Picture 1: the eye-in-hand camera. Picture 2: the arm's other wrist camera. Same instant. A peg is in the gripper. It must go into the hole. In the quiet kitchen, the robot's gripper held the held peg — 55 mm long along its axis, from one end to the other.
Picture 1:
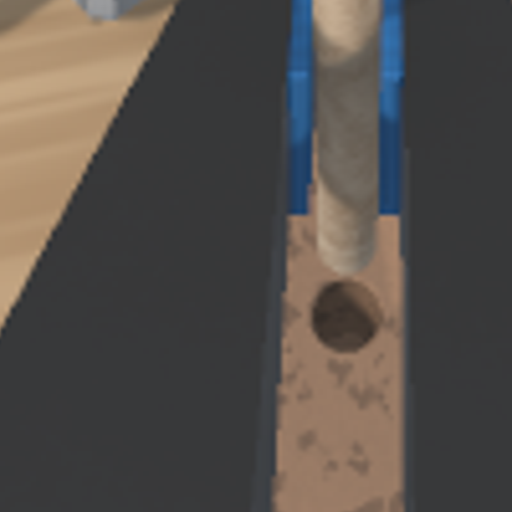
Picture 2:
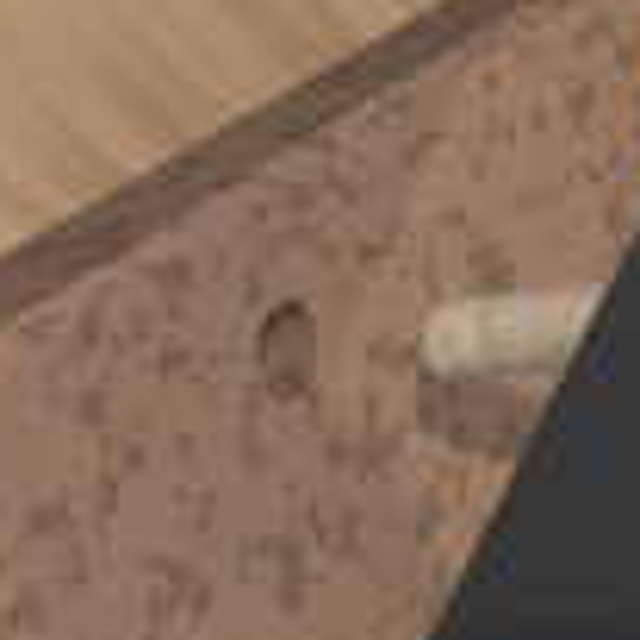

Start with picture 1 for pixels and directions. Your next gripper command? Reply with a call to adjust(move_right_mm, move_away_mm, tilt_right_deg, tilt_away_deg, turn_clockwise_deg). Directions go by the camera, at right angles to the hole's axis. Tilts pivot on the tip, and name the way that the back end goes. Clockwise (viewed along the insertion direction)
adjust(-0.1, 0.2, 0, 0, 0)
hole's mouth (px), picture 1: (346, 313)
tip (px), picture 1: (347, 243)
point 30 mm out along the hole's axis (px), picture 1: (346, 156)
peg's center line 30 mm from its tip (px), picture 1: (347, 65)
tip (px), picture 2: (449, 338)
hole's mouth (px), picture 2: (291, 350)
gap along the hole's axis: 14.7 mm
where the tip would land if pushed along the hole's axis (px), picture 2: (291, 354)
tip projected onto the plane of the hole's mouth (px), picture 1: (347, 315)
